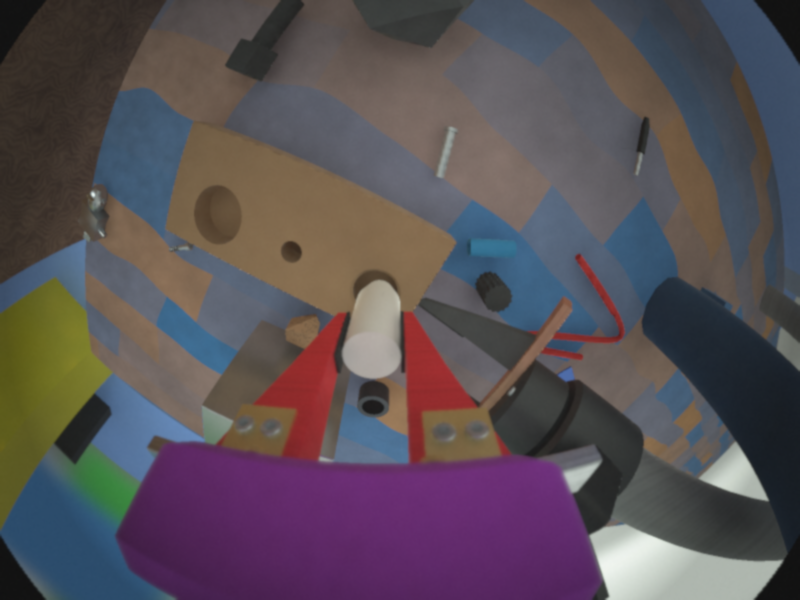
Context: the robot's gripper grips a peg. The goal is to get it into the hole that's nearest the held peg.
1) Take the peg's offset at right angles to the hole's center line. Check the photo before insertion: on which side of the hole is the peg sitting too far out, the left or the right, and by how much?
The right, 2.6 mm

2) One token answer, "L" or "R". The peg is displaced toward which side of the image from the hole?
R
